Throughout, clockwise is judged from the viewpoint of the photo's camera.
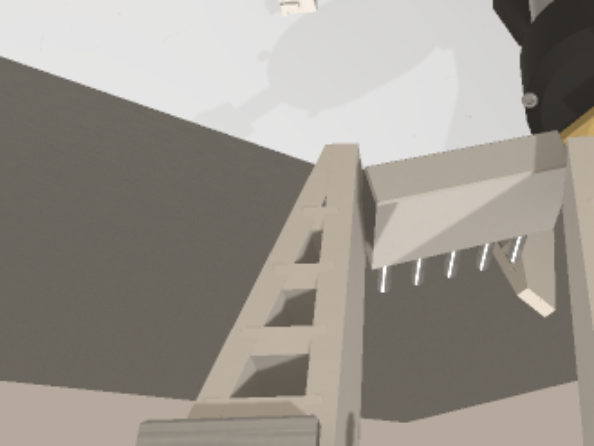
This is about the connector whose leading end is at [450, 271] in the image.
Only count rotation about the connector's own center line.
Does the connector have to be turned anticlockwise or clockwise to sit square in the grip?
clockwise
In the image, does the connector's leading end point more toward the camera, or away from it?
away
